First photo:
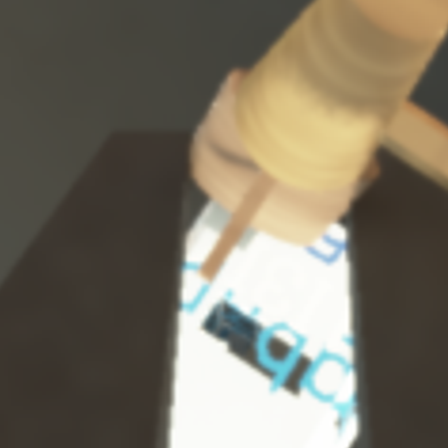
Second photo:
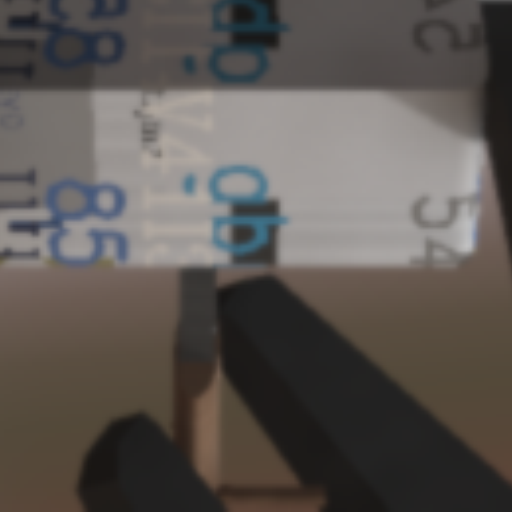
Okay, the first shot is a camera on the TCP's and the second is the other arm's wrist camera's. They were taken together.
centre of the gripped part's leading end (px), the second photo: (198, 253)
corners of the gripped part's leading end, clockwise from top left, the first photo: (220, 193), (262, 222), (243, 253), (200, 223)
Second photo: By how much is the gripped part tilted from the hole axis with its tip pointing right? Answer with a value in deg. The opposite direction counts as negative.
1
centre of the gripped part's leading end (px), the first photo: (231, 223)
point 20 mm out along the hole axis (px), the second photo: (245, 357)
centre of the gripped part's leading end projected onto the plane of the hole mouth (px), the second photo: (197, 132)
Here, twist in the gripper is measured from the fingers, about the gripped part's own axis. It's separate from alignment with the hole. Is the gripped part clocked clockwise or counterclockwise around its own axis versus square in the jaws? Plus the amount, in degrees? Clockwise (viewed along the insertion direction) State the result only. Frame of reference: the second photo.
clockwise, 31 degrees
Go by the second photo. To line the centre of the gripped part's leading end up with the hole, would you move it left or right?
right
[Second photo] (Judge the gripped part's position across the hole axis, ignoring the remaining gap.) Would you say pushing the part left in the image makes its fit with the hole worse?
Yes
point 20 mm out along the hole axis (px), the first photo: (228, 240)
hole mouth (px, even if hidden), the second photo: (246, 154)
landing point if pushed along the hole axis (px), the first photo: (233, 272)
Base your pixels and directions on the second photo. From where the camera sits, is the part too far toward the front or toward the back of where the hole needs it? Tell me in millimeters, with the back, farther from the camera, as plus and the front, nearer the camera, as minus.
+2 mm
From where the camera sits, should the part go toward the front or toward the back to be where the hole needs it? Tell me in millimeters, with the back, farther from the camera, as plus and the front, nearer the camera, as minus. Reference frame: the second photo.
-2 mm
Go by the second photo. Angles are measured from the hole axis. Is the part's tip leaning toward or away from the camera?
It's leaning away from the camera.
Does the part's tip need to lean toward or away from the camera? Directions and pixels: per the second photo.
It needs to lean toward the camera.
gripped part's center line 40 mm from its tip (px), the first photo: (350, 60)
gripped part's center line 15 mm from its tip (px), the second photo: (195, 428)
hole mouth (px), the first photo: (231, 324)
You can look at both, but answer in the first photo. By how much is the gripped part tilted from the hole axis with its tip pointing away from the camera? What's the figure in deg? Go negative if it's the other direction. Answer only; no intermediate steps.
6
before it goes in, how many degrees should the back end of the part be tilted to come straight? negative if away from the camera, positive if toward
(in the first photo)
-6°
